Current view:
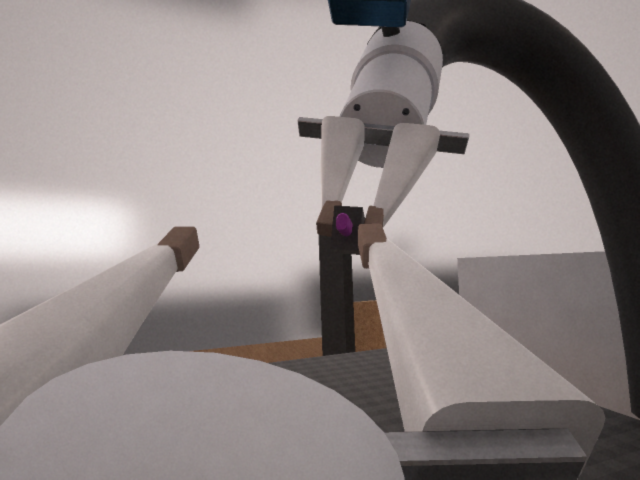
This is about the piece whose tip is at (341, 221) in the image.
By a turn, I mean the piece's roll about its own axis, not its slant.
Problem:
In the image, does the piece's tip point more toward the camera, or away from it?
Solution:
toward
